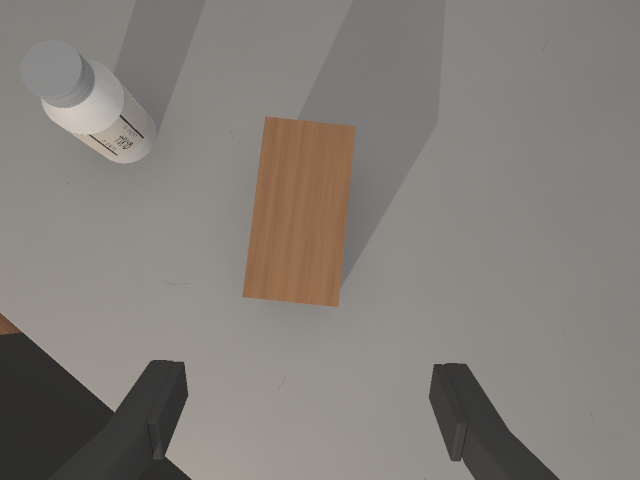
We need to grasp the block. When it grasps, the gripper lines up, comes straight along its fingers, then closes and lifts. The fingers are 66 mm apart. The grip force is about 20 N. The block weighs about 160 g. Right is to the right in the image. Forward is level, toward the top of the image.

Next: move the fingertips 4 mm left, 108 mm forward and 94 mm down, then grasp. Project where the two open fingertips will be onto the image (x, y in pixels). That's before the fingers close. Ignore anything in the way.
(241, 132) and (365, 134)

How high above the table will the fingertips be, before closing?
49 mm

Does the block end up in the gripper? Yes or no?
Yes

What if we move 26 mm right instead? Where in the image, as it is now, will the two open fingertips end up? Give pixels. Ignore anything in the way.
(282, 377) and (524, 380)

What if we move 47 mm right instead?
(361, 377) and (601, 379)

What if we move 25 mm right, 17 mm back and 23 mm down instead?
(283, 420) and (487, 421)
